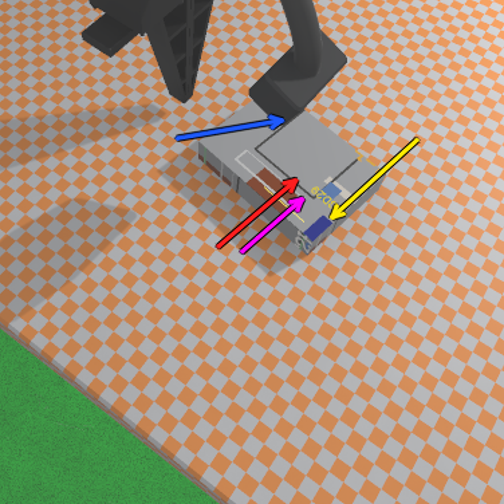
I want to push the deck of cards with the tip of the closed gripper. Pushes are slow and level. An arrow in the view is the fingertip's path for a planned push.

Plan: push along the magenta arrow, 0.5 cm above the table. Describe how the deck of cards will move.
It slides, and turns counterclockwise by about 20° (seen from above).
